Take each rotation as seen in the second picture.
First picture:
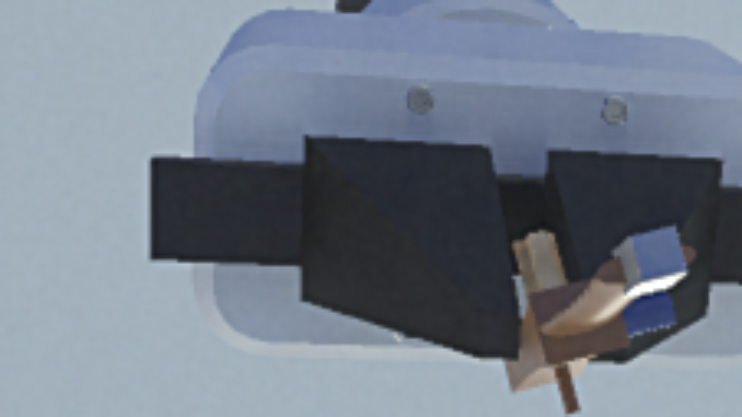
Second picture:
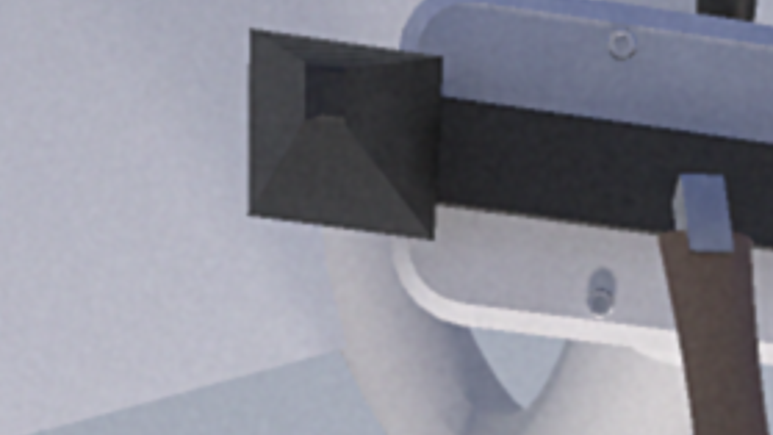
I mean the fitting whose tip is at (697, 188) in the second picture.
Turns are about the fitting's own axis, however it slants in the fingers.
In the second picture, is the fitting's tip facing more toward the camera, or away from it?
away
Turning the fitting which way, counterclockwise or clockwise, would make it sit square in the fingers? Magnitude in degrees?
counterclockwise, 16°
